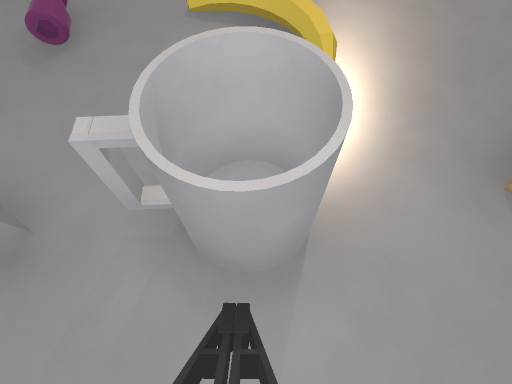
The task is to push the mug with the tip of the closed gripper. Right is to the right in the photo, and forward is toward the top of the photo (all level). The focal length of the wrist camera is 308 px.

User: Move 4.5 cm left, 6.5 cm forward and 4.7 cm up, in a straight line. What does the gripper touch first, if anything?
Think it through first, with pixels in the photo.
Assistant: Path of the gripper's tip: [236, 311] to [118, 116]
Height above the table: 3.4 cm to 8.1 cm
After 3.7 cm, a finger hits the mug at [202, 227].
Answer: The mug
